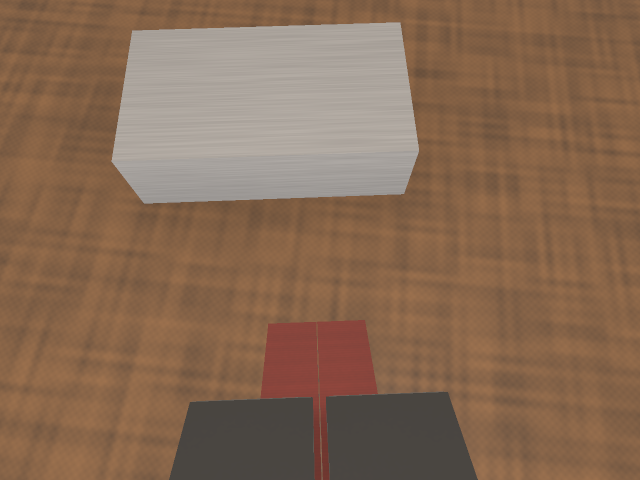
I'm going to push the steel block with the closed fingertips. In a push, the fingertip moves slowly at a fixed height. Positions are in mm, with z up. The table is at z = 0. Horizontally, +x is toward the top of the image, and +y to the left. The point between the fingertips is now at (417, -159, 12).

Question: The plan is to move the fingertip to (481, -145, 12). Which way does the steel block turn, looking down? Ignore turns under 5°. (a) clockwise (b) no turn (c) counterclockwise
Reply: b

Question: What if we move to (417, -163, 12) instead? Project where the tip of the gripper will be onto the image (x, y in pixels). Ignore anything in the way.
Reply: (338, 341)

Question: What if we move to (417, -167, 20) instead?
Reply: (354, 334)
